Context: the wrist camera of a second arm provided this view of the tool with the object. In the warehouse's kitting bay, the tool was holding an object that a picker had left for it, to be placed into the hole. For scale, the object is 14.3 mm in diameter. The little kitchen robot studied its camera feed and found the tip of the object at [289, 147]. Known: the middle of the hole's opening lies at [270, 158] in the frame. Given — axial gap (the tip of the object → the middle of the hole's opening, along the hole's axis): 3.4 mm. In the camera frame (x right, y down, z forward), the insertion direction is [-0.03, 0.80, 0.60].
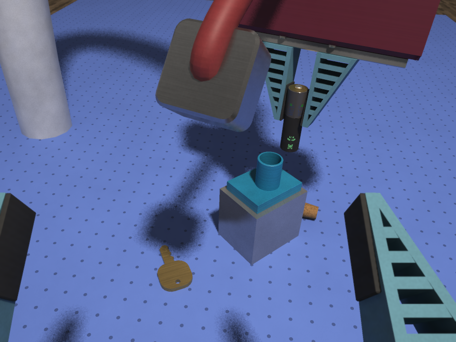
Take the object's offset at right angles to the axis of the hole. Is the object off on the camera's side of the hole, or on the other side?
the other side
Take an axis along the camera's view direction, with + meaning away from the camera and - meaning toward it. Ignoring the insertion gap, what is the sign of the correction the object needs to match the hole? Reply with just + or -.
-
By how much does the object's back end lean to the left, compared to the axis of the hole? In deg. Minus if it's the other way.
0
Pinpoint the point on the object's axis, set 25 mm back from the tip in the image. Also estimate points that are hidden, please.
[293, 119]
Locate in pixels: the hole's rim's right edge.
[281, 159]
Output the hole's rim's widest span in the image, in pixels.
22
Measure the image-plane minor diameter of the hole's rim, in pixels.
12
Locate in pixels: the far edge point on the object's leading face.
[289, 142]
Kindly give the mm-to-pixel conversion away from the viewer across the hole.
0.7
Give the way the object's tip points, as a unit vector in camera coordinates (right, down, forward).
[-0.03, 0.80, 0.60]
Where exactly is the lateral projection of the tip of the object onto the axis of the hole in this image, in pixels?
[270, 154]
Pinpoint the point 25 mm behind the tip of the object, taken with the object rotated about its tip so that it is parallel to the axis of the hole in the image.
[293, 119]
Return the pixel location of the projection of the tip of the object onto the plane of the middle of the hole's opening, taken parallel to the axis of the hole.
[288, 151]
